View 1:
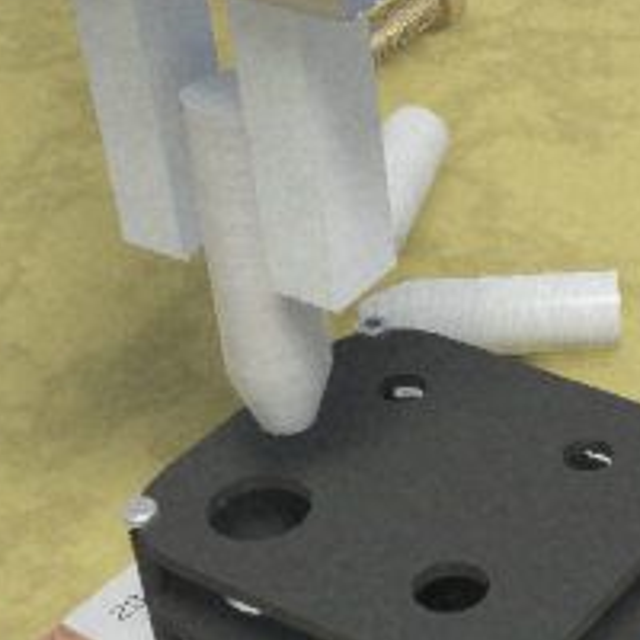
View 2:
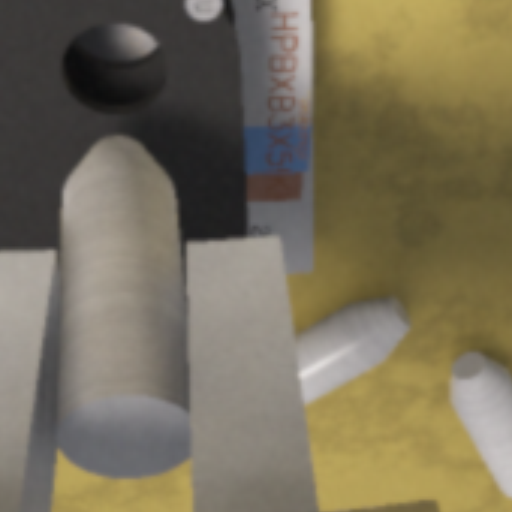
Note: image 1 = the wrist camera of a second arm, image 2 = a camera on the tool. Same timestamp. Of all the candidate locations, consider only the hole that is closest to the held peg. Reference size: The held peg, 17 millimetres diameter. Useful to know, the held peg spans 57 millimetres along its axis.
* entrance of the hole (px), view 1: [258, 506]
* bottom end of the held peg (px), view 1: [287, 419]
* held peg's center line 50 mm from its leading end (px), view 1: [243, 131]
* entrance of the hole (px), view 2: [114, 70]
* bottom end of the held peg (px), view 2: [117, 158]
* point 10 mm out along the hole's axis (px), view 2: [112, 101]
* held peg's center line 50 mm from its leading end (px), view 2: [126, 399]
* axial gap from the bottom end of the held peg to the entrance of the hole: 11.5 mm
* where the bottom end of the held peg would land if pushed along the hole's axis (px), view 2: [119, 120]
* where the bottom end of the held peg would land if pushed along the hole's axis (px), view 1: [297, 475]
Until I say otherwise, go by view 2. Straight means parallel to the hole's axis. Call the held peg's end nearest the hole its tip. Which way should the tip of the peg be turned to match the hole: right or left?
Right
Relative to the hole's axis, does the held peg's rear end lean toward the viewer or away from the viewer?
away
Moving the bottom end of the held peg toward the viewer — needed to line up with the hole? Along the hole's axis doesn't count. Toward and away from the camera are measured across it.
yes
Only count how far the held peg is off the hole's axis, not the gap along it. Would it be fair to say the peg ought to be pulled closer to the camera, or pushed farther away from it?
pulled
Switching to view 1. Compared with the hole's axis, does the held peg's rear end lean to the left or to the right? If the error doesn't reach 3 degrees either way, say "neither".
neither
